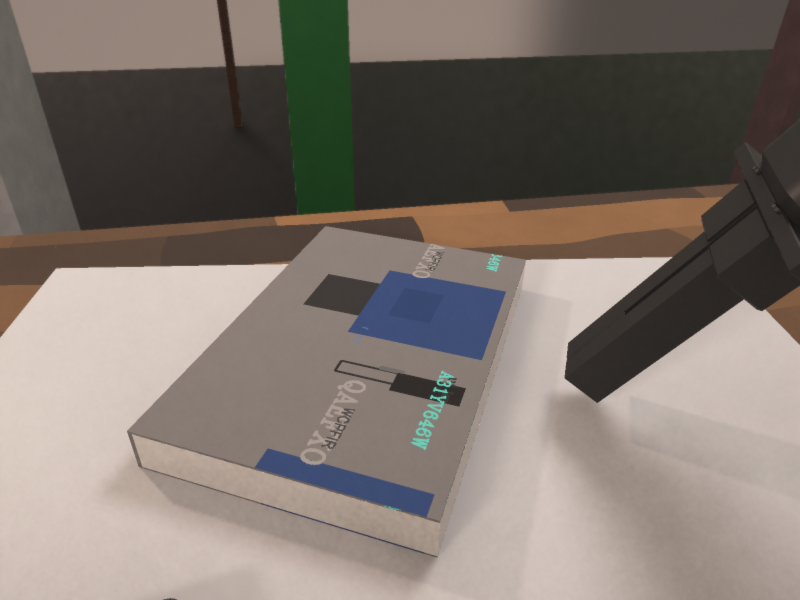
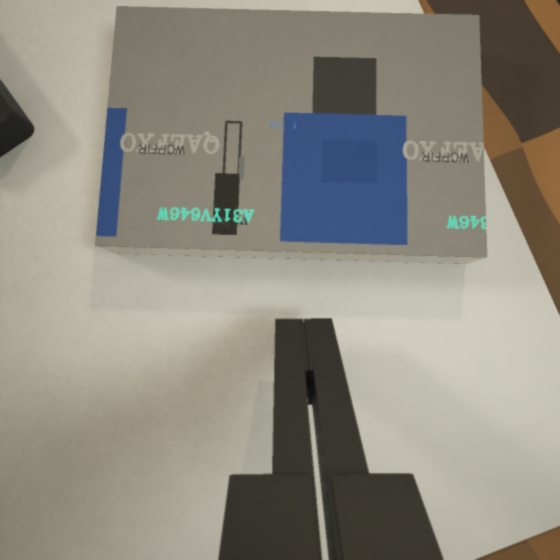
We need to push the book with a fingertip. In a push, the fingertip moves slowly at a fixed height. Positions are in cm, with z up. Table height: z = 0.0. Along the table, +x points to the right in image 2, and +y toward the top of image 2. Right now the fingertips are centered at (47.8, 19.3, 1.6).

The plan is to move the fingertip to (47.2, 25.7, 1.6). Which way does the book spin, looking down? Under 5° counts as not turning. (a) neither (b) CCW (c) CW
a

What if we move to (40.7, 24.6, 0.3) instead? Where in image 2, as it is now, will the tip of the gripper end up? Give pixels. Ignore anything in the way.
(162, 230)
